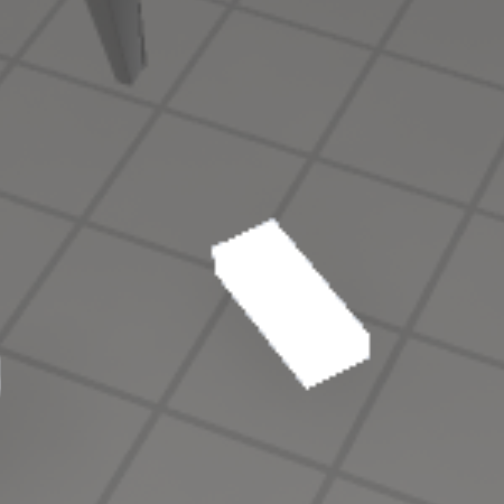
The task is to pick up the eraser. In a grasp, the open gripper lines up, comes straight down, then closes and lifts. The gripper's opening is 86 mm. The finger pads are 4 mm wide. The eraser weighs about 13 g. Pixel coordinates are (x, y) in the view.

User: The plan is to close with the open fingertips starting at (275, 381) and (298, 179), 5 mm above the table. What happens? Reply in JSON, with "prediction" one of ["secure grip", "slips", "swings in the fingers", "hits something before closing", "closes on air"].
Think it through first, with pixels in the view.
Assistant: Way in: clear.
The fingers overlap it by 7 mm from their tips.
Width at the pads: 30 mm
Once gripped, the pads press on it about 25° from head-on.
Weight: about 13 g
Center of mass: (289, 302), 3 mm horizontally from the middle of where it's gripped
The pads can hold that.
Answer: {"prediction": "secure grip"}
